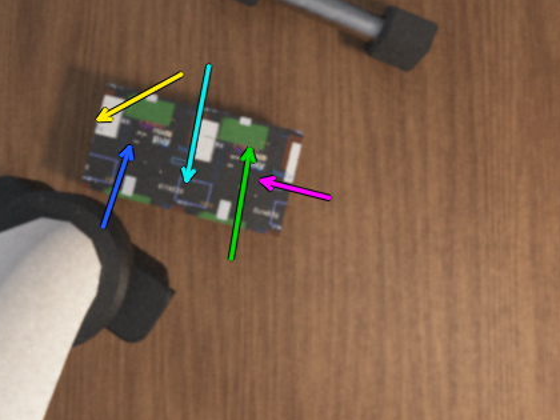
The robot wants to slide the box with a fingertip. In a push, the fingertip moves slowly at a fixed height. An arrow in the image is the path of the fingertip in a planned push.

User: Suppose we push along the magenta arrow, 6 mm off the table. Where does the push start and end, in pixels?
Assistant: From (329, 197) to (261, 180)

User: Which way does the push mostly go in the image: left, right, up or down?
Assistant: left

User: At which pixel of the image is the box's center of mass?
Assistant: (191, 161)

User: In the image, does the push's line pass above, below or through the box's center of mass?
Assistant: Through it

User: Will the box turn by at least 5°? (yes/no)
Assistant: no
